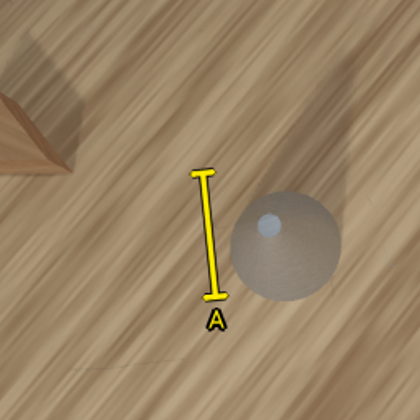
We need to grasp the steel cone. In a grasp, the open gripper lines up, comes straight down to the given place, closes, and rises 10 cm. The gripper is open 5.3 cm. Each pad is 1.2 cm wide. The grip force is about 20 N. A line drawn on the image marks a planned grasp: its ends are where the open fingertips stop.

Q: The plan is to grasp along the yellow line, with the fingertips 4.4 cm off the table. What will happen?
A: The fingers miss it, and close on air.
